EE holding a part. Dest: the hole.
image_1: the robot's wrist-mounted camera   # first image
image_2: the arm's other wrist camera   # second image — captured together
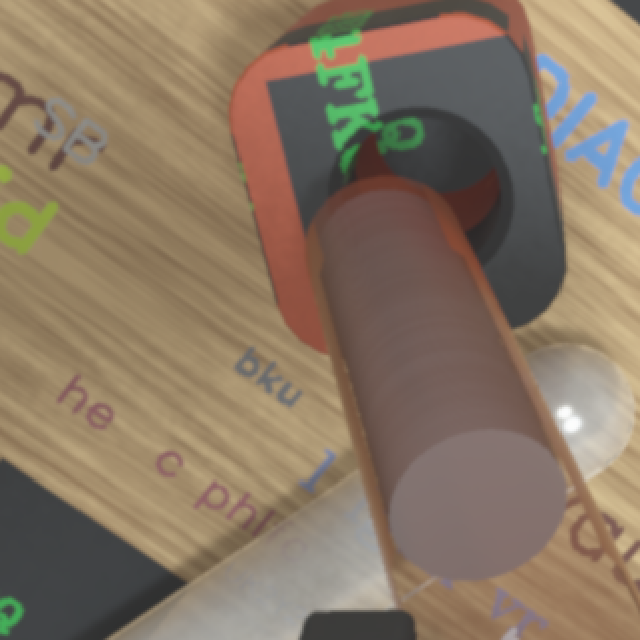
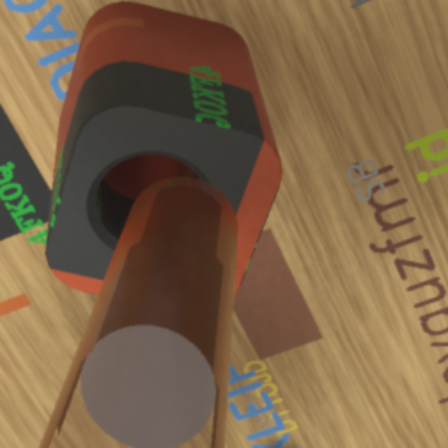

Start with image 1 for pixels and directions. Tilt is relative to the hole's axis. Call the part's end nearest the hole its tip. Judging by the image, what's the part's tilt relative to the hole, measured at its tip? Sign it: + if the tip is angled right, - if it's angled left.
-13°
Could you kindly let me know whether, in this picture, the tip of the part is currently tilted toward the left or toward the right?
The tip is tilted toward the left.
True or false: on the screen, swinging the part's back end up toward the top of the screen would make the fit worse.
False
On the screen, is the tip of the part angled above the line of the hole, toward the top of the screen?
Yes
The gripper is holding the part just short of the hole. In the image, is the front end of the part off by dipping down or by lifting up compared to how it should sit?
up
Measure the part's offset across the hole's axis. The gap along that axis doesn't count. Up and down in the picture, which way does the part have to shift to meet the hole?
Up
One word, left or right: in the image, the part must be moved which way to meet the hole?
right
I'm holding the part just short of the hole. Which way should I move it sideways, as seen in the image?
Right.
